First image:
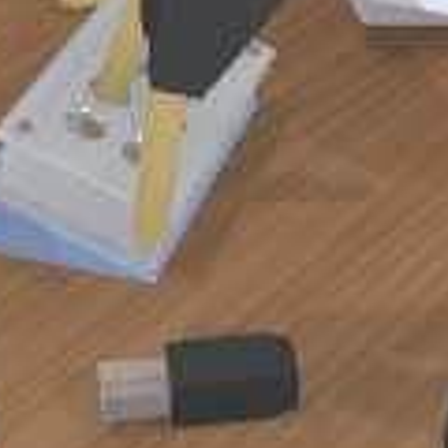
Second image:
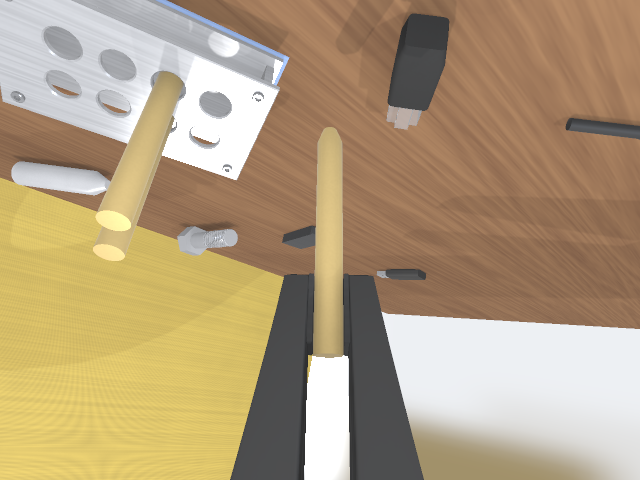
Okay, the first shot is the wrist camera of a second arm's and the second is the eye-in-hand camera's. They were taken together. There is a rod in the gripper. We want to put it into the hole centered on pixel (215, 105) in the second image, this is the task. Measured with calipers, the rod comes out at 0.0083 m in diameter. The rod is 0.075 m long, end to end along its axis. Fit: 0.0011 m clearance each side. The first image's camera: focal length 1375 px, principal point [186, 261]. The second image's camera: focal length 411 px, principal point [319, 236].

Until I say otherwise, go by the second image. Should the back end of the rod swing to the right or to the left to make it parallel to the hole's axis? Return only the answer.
Left
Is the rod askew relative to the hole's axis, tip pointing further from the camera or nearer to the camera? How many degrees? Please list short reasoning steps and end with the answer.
Tip at [330, 131]
50 mm back along its center line: [328, 268]
If it were straight, that would be at [329, 251]
The difference has a component of 21.7 px further from the camera
At about 2.04 px/mm, that's 21.7 / 2.04 = 10.6 mm
Its back end leans asin(10.6 / 50) = 12° that way, so its tip points nearer to the camera
Final answer: Nearer, 12°
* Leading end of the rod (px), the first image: [148, 246]
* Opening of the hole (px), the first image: [143, 153]
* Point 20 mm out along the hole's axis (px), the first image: [168, 92]
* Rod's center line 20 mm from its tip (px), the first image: [156, 181]
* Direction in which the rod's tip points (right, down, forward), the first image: [-0.10, 0.68, 0.73]
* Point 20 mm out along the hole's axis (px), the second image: [204, 143]
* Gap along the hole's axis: 7.9 mm
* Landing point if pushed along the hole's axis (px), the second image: [330, 116]
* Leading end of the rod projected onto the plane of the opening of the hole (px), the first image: [138, 270]
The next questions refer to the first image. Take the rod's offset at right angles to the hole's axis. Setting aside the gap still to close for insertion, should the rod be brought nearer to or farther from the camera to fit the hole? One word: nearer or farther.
farther
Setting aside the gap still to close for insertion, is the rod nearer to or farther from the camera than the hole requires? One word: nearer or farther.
nearer
